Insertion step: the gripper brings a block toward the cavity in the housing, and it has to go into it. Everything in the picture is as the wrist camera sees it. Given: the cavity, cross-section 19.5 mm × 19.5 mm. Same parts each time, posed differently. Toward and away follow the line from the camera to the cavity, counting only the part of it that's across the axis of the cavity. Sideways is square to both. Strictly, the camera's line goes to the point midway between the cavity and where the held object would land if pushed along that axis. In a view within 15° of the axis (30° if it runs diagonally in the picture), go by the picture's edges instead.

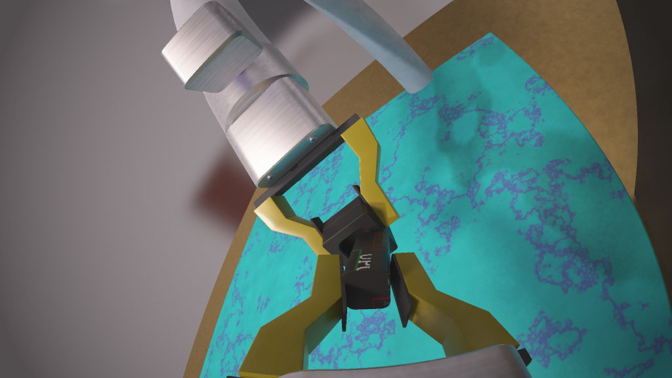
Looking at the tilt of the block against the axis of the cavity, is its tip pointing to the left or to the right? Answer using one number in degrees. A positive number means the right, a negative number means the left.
9

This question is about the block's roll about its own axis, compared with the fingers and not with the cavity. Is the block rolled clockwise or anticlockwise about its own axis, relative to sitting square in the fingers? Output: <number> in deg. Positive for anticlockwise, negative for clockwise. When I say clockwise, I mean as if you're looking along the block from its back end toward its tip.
8

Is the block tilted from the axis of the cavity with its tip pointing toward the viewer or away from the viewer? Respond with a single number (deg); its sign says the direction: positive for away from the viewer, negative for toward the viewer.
17

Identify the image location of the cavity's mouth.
(360, 247)

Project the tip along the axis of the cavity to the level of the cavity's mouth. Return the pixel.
(371, 240)

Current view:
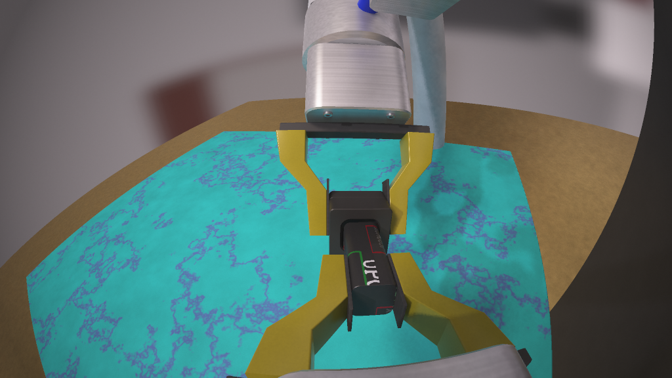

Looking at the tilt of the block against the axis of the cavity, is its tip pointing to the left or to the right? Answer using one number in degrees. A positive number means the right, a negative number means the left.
0

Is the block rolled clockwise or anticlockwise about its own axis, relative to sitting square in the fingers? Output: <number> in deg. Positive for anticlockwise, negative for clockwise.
0

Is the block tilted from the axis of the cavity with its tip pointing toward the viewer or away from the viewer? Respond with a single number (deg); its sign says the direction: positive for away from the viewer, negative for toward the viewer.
0

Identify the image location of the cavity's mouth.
(359, 236)

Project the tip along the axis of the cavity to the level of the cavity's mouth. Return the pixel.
(359, 236)

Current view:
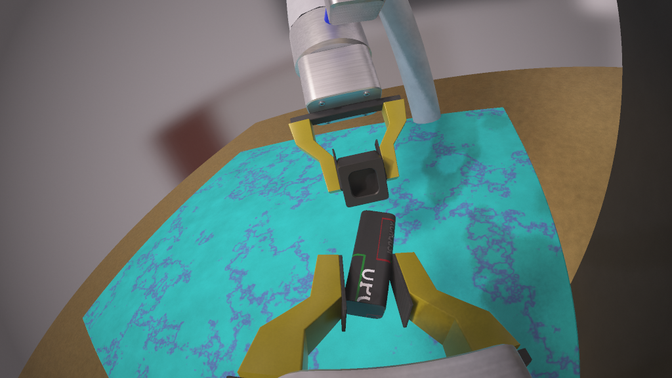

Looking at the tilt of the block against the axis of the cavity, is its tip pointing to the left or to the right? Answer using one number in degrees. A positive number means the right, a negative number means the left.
21

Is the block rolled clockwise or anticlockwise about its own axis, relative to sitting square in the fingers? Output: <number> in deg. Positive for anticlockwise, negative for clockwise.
3

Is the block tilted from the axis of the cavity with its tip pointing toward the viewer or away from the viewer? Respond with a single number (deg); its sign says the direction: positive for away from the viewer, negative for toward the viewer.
-17

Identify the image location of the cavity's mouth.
(364, 183)

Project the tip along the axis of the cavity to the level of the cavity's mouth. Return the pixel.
(363, 183)

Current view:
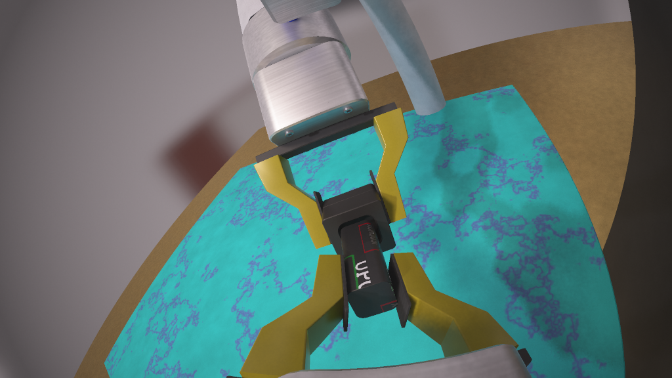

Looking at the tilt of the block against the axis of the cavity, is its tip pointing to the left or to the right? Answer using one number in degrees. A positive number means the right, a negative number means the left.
0

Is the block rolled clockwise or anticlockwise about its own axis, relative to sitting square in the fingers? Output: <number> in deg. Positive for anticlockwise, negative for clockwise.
22

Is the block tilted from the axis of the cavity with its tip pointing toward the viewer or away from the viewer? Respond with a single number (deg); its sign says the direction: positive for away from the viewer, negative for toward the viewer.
0

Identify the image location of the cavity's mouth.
(360, 235)

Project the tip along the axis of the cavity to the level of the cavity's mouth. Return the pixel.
(359, 235)

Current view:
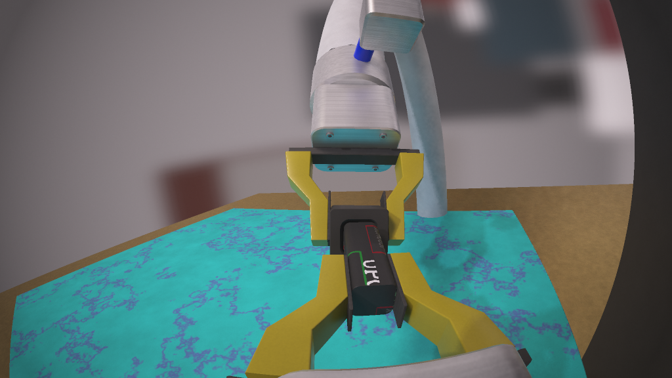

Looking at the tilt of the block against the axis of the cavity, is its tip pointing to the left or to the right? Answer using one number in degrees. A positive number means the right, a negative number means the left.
-2

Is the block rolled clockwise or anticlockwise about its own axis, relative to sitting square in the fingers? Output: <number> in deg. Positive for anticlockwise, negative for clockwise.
0

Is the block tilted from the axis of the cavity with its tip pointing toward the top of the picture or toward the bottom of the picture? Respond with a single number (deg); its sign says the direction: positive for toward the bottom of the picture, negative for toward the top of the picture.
-21

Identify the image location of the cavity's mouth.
(359, 238)

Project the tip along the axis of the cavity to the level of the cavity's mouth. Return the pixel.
(359, 234)

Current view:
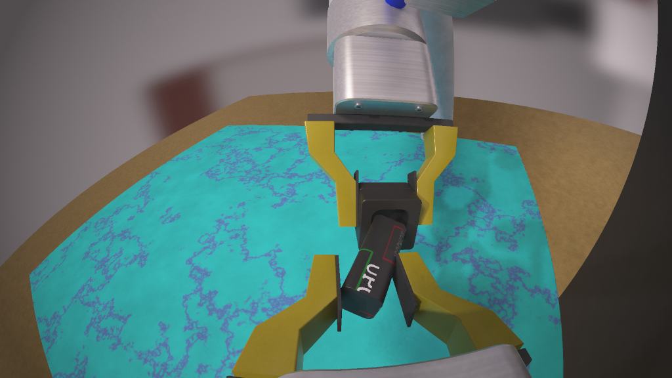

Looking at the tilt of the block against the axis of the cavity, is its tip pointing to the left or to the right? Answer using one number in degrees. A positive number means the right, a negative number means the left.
26

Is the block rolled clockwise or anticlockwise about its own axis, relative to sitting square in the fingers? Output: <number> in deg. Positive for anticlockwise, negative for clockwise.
-12

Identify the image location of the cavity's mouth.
(389, 226)

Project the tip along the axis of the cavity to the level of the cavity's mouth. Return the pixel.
(385, 226)

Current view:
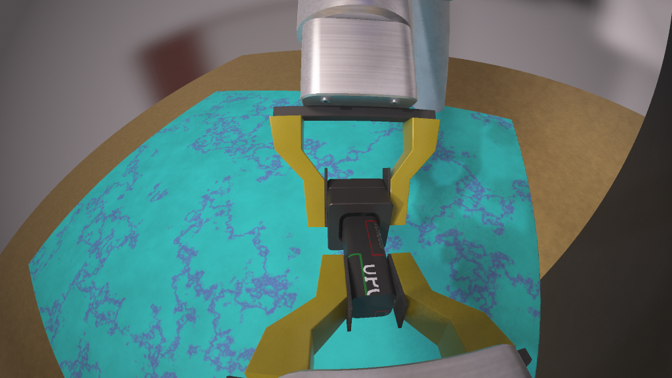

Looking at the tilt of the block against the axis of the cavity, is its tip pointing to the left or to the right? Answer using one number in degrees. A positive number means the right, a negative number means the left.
0

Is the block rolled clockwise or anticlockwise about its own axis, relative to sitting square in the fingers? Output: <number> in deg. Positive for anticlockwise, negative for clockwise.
0

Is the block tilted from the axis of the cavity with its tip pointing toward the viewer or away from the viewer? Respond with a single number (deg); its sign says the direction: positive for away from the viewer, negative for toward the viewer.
0

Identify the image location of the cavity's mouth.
(359, 228)

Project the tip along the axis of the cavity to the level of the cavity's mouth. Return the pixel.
(359, 228)

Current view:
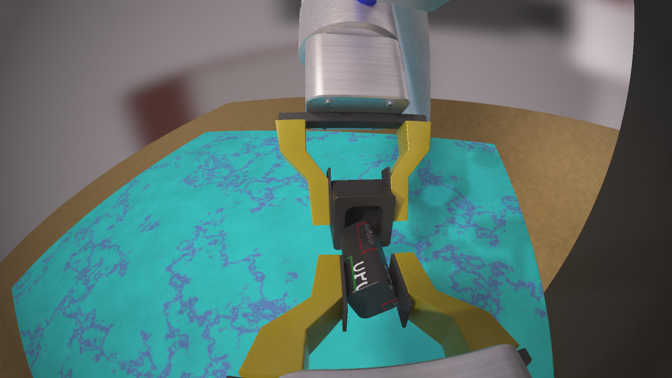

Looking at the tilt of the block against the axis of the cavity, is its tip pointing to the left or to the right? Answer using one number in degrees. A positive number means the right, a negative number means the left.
4

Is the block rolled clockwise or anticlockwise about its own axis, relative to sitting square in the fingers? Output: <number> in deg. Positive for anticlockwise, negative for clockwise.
29

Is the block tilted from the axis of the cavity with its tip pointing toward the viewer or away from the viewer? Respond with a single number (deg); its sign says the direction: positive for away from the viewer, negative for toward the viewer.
2

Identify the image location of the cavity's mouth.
(364, 223)

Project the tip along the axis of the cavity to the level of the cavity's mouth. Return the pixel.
(359, 233)
